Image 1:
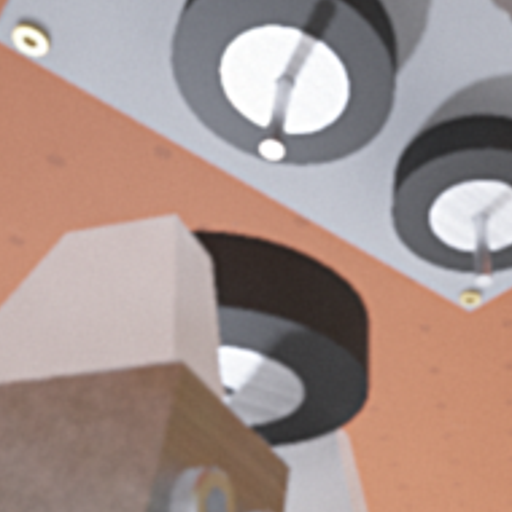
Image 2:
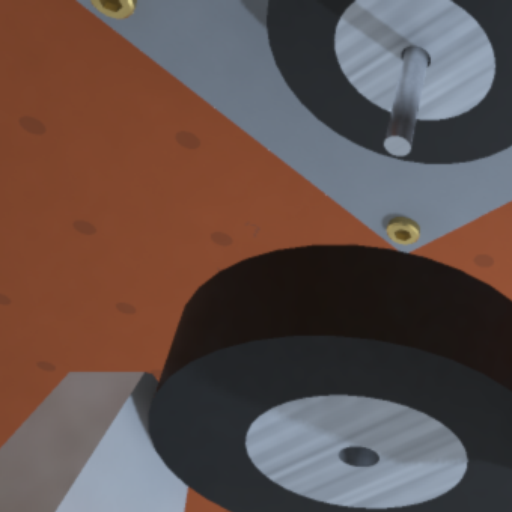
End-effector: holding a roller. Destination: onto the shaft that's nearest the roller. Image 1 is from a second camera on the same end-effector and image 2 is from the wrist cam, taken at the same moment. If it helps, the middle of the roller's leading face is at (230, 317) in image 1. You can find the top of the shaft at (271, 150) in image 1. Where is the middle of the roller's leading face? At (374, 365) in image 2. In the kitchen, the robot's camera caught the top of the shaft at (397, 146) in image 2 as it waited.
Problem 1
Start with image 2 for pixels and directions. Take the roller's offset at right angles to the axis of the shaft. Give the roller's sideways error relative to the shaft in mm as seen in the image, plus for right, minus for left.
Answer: +2.2 mm

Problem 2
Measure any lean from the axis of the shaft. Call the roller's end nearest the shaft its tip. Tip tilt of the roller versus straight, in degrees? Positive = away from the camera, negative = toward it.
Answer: +2.8°

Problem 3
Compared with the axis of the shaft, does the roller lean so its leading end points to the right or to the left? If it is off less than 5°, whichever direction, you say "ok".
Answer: ok

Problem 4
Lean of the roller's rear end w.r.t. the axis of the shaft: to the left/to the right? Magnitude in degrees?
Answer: Right, 1.1°

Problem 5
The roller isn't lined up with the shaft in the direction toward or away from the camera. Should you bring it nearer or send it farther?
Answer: Nearer
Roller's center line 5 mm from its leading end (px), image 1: (225, 349)
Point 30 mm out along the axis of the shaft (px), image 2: (354, 349)
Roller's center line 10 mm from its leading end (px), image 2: (360, 448)
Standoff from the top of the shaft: 30.6 mm
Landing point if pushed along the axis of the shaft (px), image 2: (413, 159)
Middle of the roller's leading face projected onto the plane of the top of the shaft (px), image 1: (263, 160)
